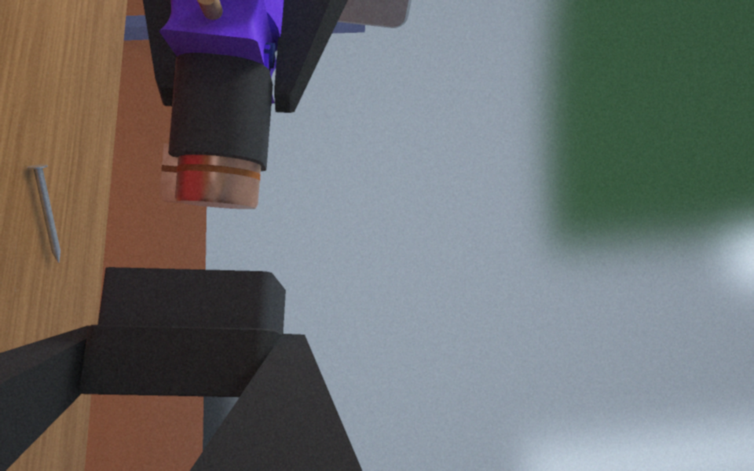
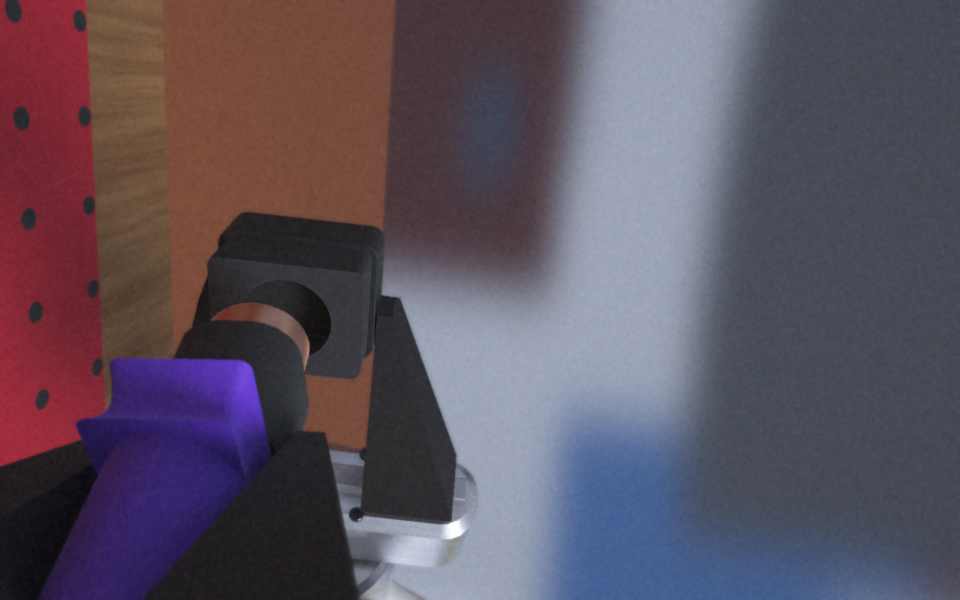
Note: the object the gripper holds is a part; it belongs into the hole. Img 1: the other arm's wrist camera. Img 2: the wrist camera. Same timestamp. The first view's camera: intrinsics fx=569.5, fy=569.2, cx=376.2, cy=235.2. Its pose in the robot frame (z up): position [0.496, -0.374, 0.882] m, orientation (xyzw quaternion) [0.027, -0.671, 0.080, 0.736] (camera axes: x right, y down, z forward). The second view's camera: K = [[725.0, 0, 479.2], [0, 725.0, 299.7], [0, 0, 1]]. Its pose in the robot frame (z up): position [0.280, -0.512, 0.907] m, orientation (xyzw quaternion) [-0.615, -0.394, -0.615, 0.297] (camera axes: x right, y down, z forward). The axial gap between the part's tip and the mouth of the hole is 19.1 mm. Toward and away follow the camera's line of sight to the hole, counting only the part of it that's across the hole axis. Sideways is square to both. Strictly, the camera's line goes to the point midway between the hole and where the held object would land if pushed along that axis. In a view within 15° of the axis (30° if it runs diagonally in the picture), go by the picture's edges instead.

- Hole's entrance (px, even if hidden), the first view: x=204, y=280
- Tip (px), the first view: x=216, y=205
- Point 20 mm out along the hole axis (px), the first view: x=212, y=193
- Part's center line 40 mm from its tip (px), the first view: x=230, y=39
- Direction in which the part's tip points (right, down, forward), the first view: [-0.07, 1.00, -0.04]
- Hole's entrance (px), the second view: x=286, y=320
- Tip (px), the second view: x=259, y=339
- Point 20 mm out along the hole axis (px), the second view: x=260, y=369
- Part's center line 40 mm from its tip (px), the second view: x=198, y=522
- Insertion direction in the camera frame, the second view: [0.00, -0.45, 0.89]
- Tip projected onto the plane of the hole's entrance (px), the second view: x=284, y=295
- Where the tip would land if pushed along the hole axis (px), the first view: x=209, y=284
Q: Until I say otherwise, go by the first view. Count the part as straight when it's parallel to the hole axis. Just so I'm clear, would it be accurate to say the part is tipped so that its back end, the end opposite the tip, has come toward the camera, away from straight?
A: Yes
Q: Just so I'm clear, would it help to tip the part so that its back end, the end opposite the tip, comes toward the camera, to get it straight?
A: No
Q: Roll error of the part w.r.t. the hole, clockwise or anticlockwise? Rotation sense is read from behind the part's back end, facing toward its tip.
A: Anticlockwise
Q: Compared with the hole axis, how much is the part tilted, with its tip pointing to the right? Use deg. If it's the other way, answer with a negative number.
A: 1
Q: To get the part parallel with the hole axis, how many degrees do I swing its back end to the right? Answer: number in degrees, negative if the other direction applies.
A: 1
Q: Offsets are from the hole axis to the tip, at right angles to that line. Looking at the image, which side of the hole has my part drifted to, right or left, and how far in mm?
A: Right, 1.2 mm
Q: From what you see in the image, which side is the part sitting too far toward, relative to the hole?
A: The right
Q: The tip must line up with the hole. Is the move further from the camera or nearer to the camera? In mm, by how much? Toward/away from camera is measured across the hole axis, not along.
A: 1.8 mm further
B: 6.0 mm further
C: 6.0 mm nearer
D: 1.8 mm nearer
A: C
